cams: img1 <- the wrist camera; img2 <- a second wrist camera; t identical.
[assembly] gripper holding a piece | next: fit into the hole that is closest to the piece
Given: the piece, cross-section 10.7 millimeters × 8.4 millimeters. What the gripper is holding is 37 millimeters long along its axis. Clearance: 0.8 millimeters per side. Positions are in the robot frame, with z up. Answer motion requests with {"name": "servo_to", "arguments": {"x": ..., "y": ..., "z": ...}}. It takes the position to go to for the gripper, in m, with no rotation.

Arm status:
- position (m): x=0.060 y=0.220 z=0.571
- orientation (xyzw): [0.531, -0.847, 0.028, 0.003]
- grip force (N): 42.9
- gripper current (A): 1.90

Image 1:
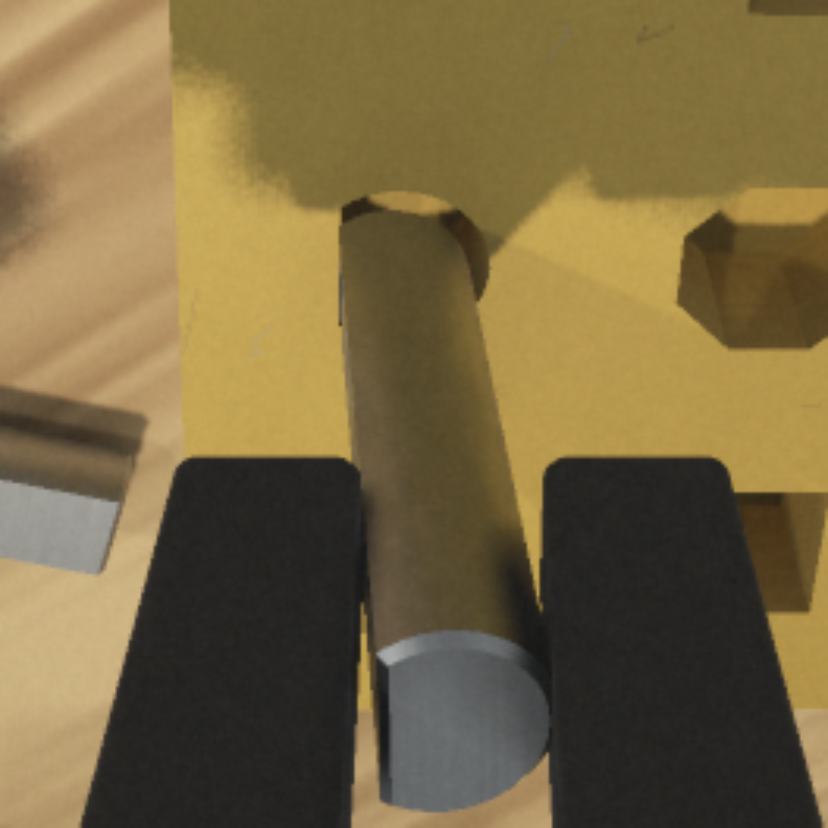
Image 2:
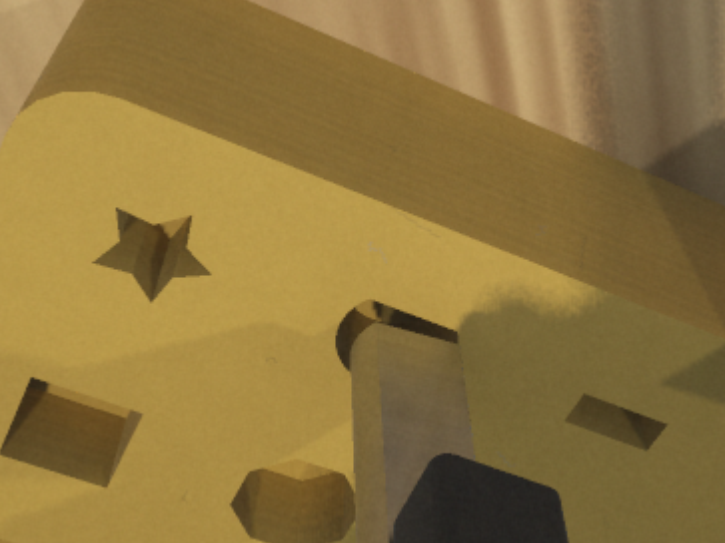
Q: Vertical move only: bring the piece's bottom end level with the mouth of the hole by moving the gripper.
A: {"name": "servo_to", "arguments": {"x": 0.060, "y": 0.220, "z": 0.569}}

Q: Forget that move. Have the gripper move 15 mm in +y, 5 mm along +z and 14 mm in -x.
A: {"name": "servo_to", "arguments": {"x": 0.046, "y": 0.235, "z": 0.576}}
